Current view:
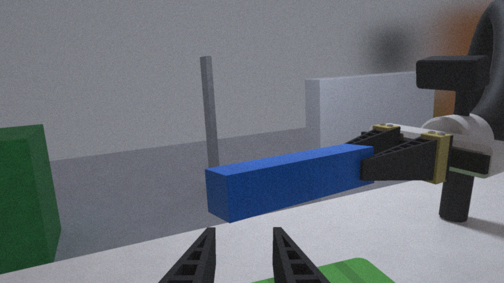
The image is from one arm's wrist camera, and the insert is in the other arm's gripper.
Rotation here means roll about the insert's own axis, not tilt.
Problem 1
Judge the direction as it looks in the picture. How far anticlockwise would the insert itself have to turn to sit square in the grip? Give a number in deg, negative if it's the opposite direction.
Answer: -6
